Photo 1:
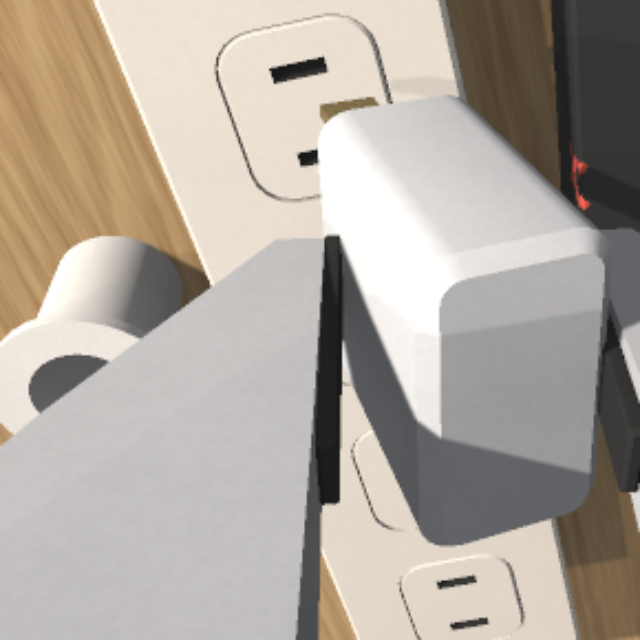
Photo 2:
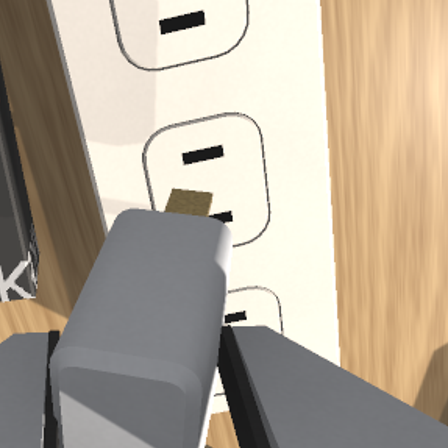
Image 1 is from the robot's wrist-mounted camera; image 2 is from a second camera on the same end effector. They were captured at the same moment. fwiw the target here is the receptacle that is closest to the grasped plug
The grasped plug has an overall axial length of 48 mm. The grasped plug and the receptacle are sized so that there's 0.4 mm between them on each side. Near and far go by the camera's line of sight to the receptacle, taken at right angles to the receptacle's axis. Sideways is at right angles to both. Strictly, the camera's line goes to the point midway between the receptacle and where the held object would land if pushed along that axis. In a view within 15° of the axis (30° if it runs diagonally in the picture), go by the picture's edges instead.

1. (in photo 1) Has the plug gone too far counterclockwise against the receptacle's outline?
No

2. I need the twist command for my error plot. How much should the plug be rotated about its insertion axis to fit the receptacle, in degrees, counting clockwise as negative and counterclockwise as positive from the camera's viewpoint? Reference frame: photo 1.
11.9°

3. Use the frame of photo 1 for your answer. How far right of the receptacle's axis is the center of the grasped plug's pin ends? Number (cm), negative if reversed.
0.5

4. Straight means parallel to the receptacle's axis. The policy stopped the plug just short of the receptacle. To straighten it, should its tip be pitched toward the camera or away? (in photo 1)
Its tip should be pitched toward the camera.

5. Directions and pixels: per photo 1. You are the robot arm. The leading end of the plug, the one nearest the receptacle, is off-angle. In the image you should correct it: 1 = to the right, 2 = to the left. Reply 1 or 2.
1

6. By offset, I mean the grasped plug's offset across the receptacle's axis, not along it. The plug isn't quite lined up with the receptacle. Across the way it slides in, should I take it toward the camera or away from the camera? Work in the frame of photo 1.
away

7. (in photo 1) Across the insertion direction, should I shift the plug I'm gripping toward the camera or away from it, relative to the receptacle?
I should shift it away from the camera.
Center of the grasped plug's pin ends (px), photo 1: [348, 155]
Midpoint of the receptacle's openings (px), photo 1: [312, 113]
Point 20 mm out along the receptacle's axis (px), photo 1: [305, 200]
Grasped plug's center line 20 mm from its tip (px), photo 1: [404, 236]
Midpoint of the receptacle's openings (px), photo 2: [208, 188]
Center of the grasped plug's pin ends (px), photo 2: [190, 228]
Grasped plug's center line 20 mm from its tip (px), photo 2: [167, 304]
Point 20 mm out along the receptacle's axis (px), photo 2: [229, 243]
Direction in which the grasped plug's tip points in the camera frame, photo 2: [0.24, -0.59, 0.77]
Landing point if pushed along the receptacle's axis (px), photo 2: [180, 195]
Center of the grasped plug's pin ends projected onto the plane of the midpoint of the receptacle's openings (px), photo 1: [349, 104]

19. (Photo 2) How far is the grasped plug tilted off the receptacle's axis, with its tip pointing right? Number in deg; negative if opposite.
17.6
